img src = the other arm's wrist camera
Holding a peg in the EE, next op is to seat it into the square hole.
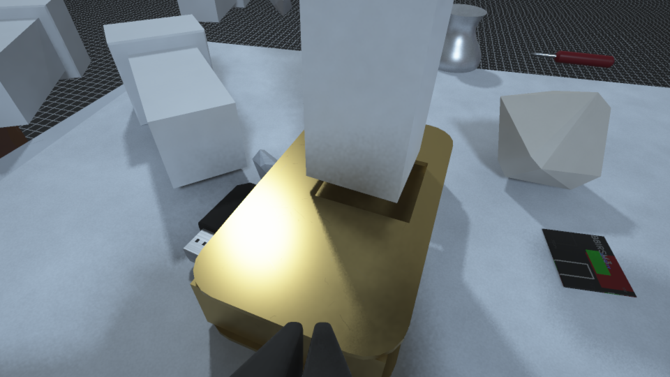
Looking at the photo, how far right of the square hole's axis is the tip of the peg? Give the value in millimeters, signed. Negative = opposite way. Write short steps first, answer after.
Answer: Lower end at x=366, y=162, square hole at x=373, y=178
Gap along the axis ≈ 4.7 mm
Pushed straight in, it lands at x=365, y=171
Its miss has a component of 9.5 px left
Scale that way ≈ 2.43 px/mm
Offset = 9.5 / 2.43 = 3.9 mm
Answer: -3.9
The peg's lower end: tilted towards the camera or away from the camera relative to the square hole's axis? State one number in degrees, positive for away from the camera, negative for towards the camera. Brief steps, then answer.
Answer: Lower end at x=366, y=162
50 mm back along its center line: x=379, y=34
If it were straight, that would be at x=379, y=35
The difference has a component of 0.9 px away from the camera
At about 1.09 px/mm, that's 0.9 / 1.09 = 0.8 mm
Its tail end leans asin(0.8 / 50) = 1° that way, so its lower end points towards the camera
Answer: -1
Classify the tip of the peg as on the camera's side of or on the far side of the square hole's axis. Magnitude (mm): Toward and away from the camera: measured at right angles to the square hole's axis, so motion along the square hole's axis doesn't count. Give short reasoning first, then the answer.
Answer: Lower end at x=366, y=162, square hole at x=373, y=178
Gap along the axis ≈ 4.7 mm
Pushed straight in, it lands at x=365, y=171
Its miss has a component of 5.8 px away from the camera
Scale that way ≈ 1.54 px/mm
Offset = 5.8 / 1.54 = 3.8 mm
Answer: far side, 3.8 mm
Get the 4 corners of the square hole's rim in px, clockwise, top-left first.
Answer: x=346, y=143, x=428, y=163, x=409, y=223, x=312, y=194
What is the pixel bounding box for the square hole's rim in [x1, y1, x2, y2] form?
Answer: [312, 143, 428, 223]
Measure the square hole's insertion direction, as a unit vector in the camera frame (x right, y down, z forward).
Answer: [-0.02, 0.74, 0.67]
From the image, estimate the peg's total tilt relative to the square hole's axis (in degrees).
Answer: 1 deg
